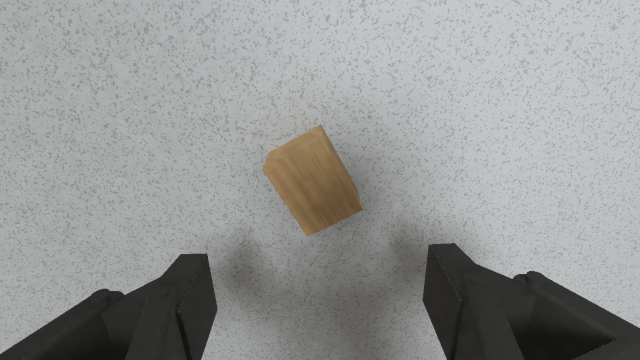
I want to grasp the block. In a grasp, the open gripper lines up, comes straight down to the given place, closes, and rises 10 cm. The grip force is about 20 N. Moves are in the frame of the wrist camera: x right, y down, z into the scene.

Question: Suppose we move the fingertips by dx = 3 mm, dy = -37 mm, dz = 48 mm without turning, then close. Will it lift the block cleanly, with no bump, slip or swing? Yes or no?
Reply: Yes

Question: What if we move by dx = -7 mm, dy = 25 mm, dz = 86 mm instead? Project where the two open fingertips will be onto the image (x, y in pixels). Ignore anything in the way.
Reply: (246, 282) and (367, 277)

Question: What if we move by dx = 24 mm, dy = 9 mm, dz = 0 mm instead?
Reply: (286, 311) and (498, 302)

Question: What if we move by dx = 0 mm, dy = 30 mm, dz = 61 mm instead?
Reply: (249, 307) and (388, 301)

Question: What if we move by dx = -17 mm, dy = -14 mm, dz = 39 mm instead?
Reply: (201, 224) and (360, 218)

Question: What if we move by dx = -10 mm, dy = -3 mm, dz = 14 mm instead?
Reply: (198, 262) and (387, 254)

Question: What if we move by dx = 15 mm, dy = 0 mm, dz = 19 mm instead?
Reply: (267, 267) and (449, 260)

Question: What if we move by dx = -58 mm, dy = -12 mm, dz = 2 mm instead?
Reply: (40, 245) and (249, 236)

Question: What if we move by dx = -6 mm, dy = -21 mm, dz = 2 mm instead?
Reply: (197, 217) and (406, 209)
